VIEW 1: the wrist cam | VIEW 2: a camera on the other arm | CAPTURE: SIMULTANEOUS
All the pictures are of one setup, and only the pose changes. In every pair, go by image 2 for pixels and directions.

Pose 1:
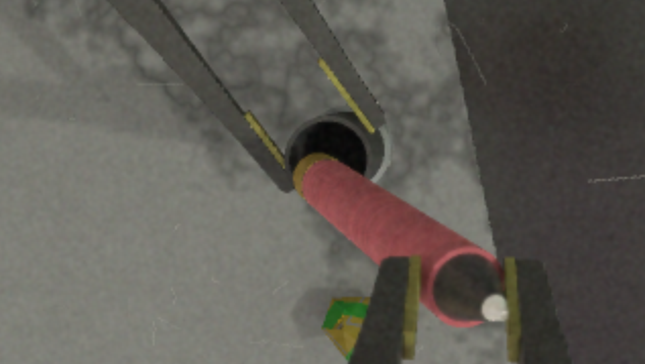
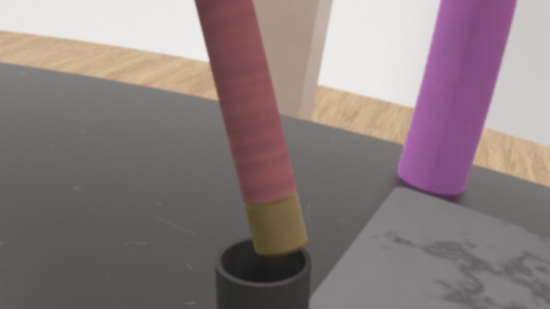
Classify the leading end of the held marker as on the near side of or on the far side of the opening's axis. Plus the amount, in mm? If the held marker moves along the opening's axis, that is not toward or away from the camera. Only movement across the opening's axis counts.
Far side, 1.9 mm

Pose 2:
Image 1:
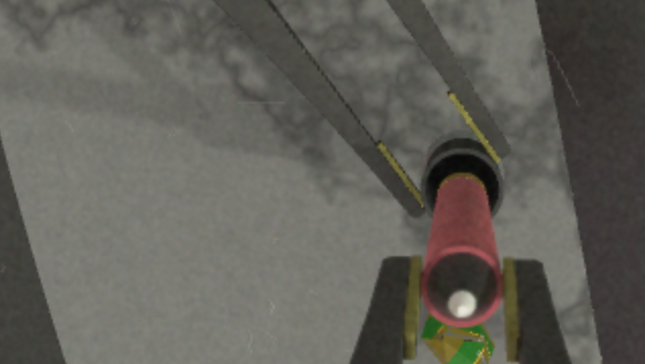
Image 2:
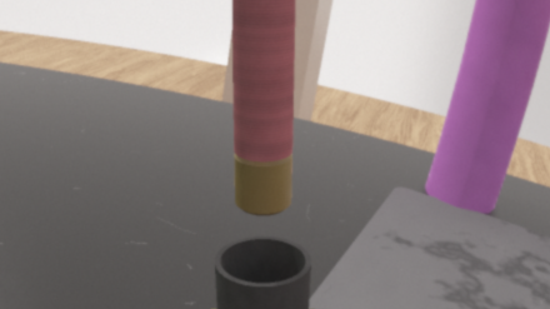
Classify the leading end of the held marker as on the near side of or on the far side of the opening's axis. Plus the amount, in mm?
0.0 mm

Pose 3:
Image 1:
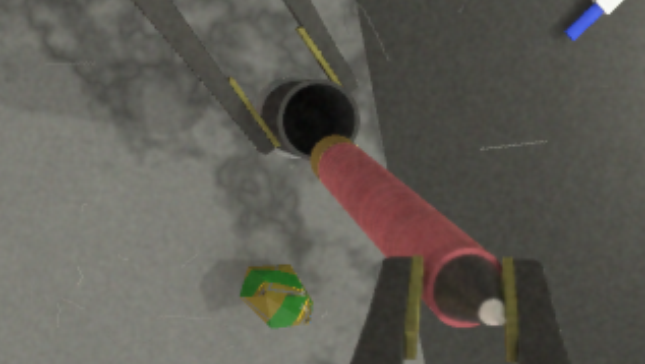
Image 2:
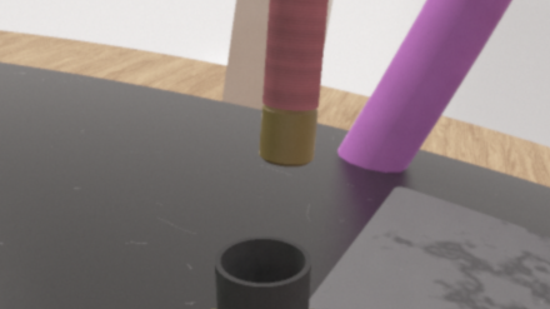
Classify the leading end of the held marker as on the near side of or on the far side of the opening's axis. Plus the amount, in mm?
Far side, 7.5 mm

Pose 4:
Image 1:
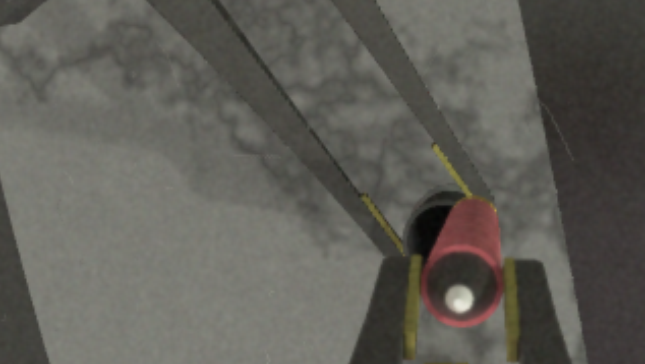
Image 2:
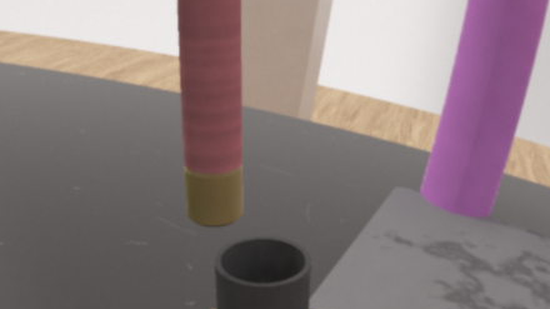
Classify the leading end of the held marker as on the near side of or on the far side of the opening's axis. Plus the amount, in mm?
Near side, 0.6 mm

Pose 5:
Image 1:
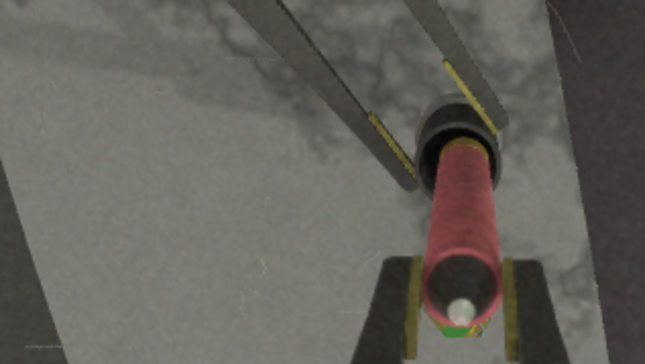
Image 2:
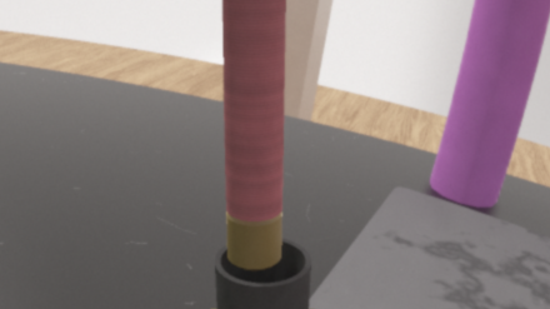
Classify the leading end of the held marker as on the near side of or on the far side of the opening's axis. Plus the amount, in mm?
Near side, 0.1 mm
